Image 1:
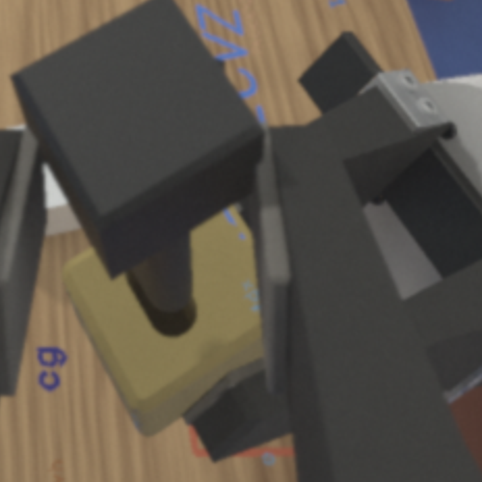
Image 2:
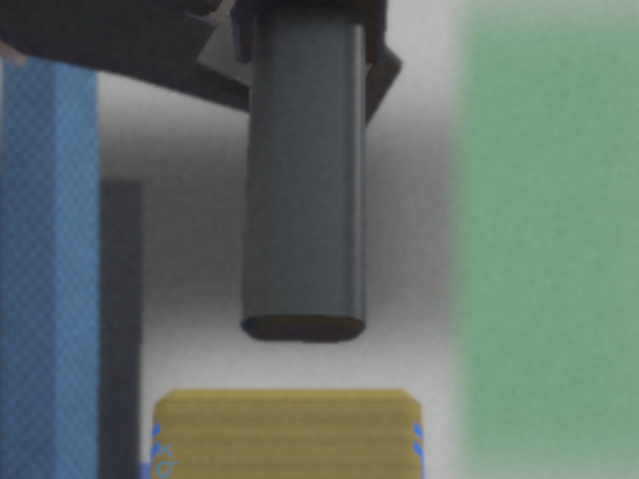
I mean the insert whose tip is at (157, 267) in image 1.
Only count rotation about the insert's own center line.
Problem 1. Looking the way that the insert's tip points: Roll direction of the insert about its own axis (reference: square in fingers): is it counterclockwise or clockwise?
counterclockwise

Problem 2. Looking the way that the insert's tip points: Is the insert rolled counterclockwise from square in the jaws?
yes

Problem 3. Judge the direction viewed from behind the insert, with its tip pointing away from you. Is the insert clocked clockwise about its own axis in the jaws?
no

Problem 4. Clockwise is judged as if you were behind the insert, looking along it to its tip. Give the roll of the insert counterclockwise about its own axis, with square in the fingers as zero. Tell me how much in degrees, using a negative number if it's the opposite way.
+31

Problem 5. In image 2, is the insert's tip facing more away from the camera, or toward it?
toward
